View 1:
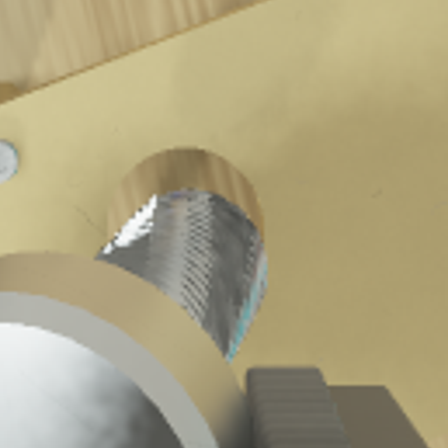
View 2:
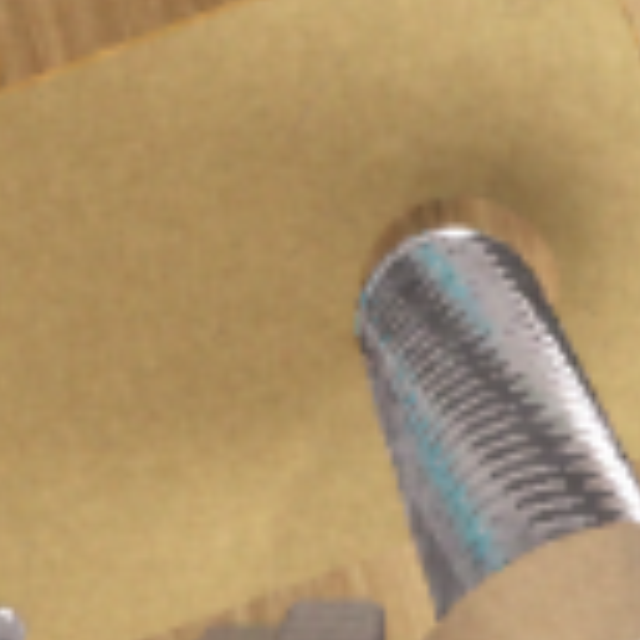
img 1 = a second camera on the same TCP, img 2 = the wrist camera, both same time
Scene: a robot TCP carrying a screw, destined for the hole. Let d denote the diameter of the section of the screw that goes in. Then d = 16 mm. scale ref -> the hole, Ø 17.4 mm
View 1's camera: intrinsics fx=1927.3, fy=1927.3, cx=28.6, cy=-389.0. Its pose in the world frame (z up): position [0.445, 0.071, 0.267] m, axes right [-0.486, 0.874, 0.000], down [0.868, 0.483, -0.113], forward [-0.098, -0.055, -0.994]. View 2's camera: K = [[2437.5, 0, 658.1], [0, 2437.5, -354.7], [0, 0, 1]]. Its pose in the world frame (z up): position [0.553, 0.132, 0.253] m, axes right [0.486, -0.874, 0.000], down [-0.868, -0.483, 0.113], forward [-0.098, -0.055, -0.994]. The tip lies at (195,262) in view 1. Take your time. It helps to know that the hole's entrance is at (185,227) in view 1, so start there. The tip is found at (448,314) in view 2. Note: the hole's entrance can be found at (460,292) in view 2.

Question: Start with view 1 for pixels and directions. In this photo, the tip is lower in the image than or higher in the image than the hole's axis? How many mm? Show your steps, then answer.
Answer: Tip at (195,262), hole at (185,227)
Gap along the axis ≈ 9.4 mm
Pushed straight in, it lands at (187,243)
Its miss has a component of 16.1 px down in the image
Scale that way ≈ 9.34 px/mm
Offset = 16.1 / 9.34 = 1.7 mm
Final answer: 1.7 mm lower

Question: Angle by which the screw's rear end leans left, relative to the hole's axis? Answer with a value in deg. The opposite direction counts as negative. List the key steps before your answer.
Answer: Tip at (195,262)
50 mm back along its center line: (102,396)
If it were straight, that would be at (248,403)
The difference has a component of 144.9 px left
At about 12.5 px/mm, that's 144.9 / 12.5 = 11.6 mm
Its rear end leans asin(11.6 / 50) = 13° that way, so its tip points right
Final answer: 13
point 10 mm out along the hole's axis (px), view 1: (193,247)
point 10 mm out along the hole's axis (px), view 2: (450,337)
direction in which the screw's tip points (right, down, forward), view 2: [-0.23, -0.11, 0.97]
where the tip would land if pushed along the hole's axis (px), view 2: (457,273)

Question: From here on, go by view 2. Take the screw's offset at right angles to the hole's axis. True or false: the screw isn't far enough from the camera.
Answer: True

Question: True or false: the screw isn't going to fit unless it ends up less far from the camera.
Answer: False
